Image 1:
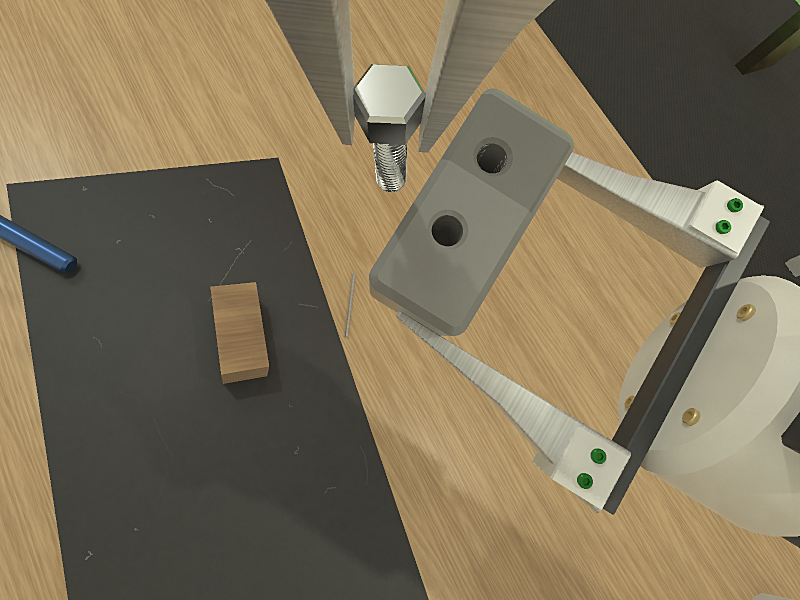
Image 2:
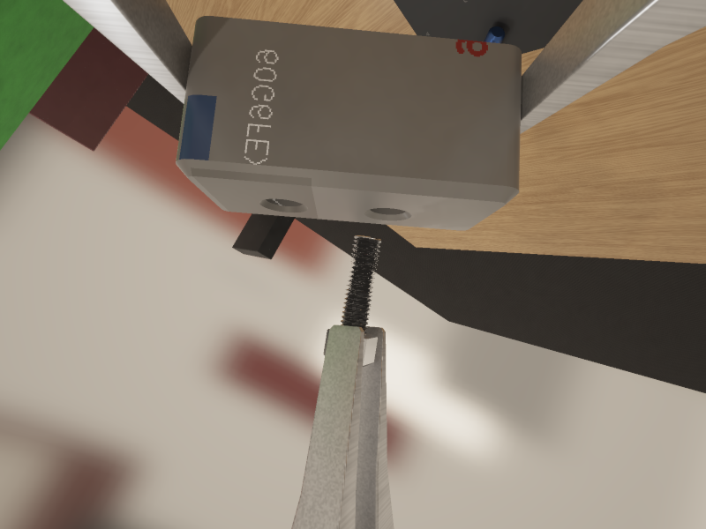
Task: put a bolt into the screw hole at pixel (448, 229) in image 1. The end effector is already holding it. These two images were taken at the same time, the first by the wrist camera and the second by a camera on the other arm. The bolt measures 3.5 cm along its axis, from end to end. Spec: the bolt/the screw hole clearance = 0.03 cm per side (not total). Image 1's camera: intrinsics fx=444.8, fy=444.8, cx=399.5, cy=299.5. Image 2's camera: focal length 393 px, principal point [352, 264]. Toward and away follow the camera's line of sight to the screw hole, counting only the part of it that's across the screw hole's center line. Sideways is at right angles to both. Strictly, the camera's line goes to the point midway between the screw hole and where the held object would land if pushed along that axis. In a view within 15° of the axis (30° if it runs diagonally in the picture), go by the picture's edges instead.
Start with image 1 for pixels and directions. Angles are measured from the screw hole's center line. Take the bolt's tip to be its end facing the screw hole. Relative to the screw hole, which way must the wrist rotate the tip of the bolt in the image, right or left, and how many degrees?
Left, 6 degrees

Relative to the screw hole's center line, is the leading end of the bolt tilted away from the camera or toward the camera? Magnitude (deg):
Toward, 6 degrees

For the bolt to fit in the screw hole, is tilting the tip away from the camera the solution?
Yes

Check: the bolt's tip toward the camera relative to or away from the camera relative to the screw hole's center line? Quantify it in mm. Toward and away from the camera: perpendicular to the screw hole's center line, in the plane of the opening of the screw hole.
Away, 6.7 mm
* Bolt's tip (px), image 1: [391, 179]
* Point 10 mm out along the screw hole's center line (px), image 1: [455, 220]
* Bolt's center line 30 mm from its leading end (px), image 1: [388, 107]
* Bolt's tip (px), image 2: [367, 237]
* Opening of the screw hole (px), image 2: [387, 214]
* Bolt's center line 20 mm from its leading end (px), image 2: [356, 308]
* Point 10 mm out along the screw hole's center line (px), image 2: [384, 257]
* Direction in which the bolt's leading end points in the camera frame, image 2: [0.16, -0.99, 0.01]
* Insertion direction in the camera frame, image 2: [0.07, -0.99, 0.13]
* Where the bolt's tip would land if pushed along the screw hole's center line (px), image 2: [368, 231]
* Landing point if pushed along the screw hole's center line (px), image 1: [391, 181]
